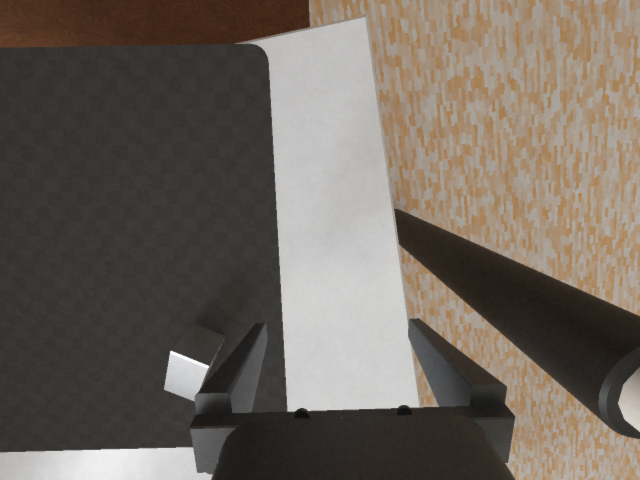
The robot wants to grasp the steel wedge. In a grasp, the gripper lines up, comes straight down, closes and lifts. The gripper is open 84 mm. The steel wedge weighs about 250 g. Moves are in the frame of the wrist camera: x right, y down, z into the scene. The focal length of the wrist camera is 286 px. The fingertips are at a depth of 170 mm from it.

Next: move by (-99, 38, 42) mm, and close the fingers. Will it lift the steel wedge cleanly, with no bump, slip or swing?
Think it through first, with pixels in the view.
Open fingertips: (143, 365) and (256, 362)
Their height above the table: 13 mm
Way in: clear.
The fingers overlap it by 18 mm from their tips.
Width at the pads: 34 mm
Once gripped, the pads press on it about 10° from head-on.
Weight: about 250 g
Center of mass: (192, 363), 2 mm horizontally from the middle of where it's gripped
The pads can hold that.
Answer: Yes

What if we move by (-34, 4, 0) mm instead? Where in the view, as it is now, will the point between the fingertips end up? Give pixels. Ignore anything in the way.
(280, 337)

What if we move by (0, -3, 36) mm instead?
(334, 309)

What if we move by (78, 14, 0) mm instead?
(468, 352)

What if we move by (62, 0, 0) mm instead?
(442, 329)

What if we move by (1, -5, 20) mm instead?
(336, 313)

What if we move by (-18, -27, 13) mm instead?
(308, 281)
